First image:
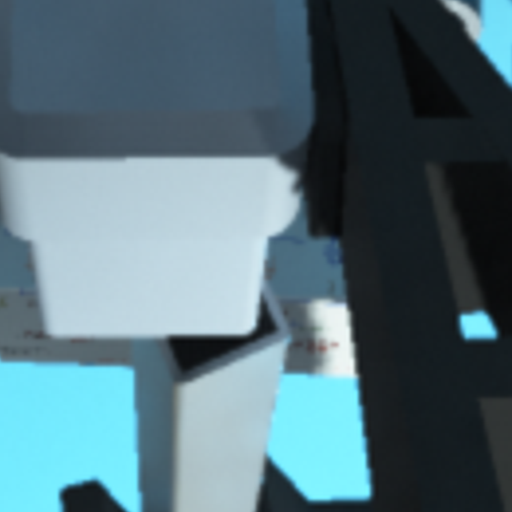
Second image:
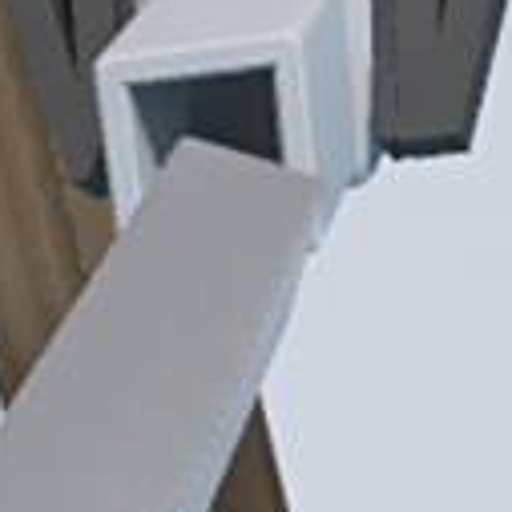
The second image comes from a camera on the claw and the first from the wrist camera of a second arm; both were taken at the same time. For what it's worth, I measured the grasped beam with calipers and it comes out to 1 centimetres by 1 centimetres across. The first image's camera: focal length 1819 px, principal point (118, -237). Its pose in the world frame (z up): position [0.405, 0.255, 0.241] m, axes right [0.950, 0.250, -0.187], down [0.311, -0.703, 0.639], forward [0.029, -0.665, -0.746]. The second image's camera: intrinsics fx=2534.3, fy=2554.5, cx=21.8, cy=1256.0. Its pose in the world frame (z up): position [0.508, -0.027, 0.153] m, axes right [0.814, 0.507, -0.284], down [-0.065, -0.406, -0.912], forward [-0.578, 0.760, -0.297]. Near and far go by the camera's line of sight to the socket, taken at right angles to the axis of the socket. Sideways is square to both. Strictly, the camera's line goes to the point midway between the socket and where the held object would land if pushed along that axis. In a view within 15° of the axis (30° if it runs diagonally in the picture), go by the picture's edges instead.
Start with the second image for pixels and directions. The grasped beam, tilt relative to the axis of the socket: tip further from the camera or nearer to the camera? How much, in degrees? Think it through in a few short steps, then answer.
Tip at (233, 235)
30 mm back along its center line: (146, 401)
If it were straight, that would be at (144, 393)
The difference has a component of 5.9 px further from the camera
At about 17.51 px/mm, that's 5.9 / 17.51 = 0.3 mm
Its back end leans asin(0.3 / 30) = 1° that way, so its tip points nearer to the camera
Answer: nearer, 1°
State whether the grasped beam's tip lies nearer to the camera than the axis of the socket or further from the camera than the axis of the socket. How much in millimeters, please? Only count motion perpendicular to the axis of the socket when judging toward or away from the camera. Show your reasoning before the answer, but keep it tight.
The second image: tip at (233, 235), socket at (207, 157)
The first image: tip at (208, 303), socket at (147, 233)
Let g be the gap along the axis, d the offset away from the second image's camera, and s the offset to the right in the second image
s ≈ 4.2 mm
In the second image it looks 2.8 mm out along the axis: 0.3 g + 0.95 d - 0.03 s = 2.8
In the first image it looks 5.4 mm out along the axis: 0.35 g - 0.72 d - 0.6 s = 5.4
Solving: g = 17.6 mm, d = -2.5 mm
Answer: nearer, 2.5 mm
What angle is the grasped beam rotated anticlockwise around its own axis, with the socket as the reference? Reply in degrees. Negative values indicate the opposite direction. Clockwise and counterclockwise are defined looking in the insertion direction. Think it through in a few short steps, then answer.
Across its tip, its midline runs from (159, 213) to (306, 258)
Matched to the socket, that would run from (158, 244) to (309, 227)
So it's rolled about 23° clockwise
Answer: -23
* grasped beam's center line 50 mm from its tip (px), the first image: (198, 456)
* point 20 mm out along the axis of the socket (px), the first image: (148, 323)
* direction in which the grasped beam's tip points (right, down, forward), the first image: [-0.02, -0.56, -0.83]
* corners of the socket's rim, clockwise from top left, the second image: (125, 88), (271, 68), (288, 226), (146, 242)
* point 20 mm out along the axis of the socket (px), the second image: (154, 241)
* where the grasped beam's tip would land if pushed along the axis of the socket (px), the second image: (275, 161)
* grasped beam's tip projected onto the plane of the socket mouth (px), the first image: (213, 221)
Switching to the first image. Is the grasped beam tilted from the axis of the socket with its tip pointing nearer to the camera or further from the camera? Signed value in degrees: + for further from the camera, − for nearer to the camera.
-1
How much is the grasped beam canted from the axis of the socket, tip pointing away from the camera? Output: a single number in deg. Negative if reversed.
-1
